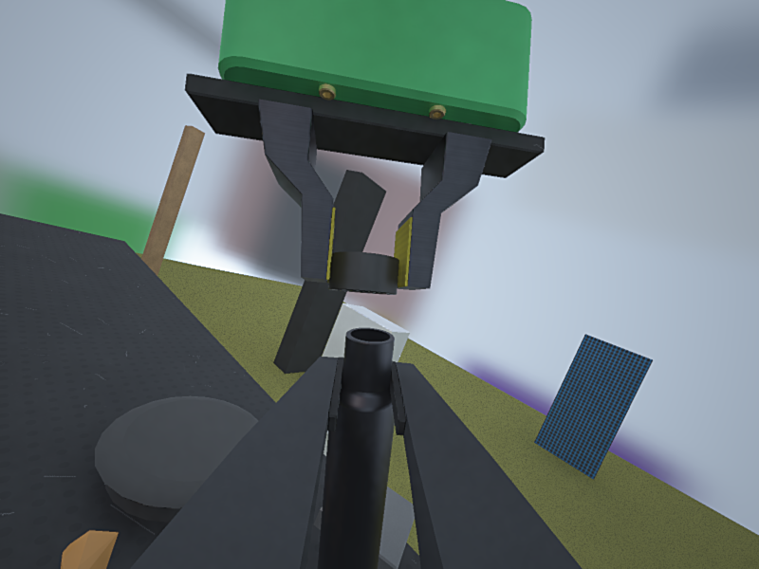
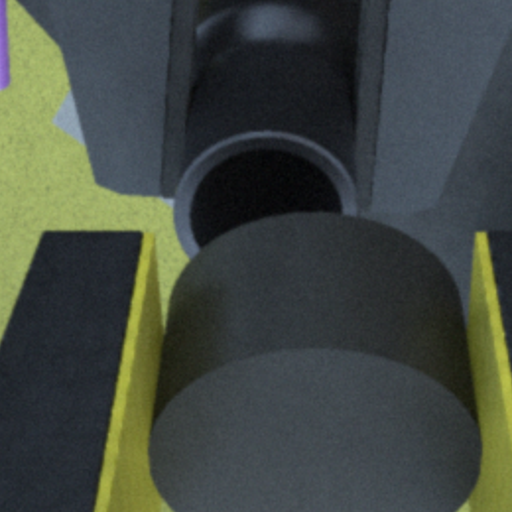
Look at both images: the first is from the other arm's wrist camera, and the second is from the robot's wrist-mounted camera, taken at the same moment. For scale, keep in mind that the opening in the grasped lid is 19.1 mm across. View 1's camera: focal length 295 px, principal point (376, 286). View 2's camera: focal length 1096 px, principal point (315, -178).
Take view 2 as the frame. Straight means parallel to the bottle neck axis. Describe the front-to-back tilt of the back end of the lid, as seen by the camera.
Leaning away from the camera
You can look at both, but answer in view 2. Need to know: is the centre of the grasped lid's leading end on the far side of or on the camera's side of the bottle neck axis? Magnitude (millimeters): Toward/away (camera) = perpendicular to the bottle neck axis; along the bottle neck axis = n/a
1.7 mm to the camera's side
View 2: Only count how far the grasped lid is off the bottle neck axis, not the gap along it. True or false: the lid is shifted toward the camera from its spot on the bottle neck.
True
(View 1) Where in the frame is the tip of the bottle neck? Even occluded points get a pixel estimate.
(370, 334)
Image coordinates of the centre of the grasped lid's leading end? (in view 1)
(362, 292)
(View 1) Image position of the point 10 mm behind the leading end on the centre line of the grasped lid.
(365, 263)
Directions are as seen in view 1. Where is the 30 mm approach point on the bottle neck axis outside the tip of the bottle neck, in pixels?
(378, 252)
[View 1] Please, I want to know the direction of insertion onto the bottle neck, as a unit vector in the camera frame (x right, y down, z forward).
[-0.10, 0.98, 0.16]
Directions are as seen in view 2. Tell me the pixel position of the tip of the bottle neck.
(266, 217)
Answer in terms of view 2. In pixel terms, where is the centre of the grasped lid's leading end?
(315, 317)
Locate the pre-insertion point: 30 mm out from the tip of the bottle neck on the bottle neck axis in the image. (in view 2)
(253, 481)
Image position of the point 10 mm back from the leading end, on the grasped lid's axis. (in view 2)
(315, 434)
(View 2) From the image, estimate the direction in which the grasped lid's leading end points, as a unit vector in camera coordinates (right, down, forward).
[0.00, -0.45, 0.89]
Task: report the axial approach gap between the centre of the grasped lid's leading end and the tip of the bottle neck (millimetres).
15.8
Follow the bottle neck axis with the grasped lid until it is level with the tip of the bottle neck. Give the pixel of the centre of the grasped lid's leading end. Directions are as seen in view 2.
(313, 201)
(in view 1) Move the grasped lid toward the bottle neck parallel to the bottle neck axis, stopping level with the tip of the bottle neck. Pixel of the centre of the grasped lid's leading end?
(358, 335)
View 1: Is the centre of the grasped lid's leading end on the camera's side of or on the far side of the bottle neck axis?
Camera's side
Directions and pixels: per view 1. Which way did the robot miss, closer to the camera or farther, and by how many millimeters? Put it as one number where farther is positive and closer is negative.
-2.2 mm
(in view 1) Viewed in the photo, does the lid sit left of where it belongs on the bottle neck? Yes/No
Yes
